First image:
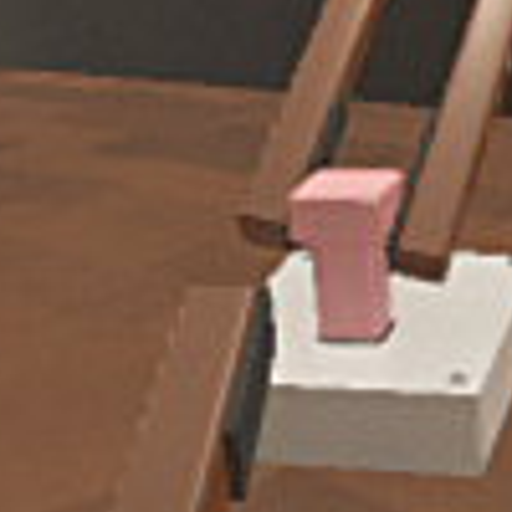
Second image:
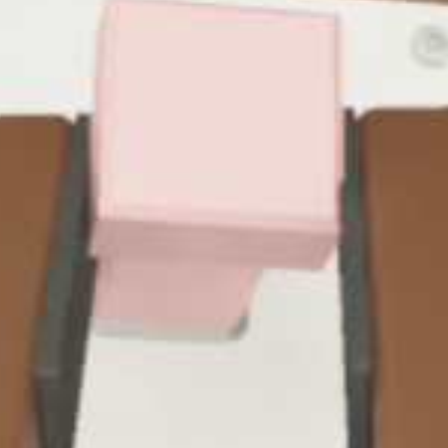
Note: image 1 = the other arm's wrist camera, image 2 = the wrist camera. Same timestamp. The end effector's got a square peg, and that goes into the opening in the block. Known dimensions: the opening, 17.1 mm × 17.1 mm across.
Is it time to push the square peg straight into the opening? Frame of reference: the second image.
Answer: Yes. It's lined up and straight, so push it straight in.
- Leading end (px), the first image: (356, 326)
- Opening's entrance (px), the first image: (356, 330)
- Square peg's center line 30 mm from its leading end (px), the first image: (346, 206)
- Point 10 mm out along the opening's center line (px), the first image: (353, 291)
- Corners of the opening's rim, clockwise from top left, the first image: (332, 316), (399, 318), (381, 346), (311, 343)
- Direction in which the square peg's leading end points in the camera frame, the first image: [0.05, 0.93, 0.36]
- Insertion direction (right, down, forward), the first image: [0.06, 0.93, 0.36]
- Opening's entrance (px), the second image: (166, 257)
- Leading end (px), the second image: (167, 254)
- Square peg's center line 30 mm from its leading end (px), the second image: (215, 134)
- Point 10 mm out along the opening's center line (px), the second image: (180, 221)
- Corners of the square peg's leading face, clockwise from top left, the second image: (95, 179), (241, 190), (240, 329), (90, 320)
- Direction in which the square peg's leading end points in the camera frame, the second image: [-0.17, 0.40, 0.90]
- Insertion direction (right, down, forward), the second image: [-0.17, 0.40, 0.90]
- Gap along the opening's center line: 1.0 mm
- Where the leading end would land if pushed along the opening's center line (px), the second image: (165, 257)
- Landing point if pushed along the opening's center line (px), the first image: (356, 330)
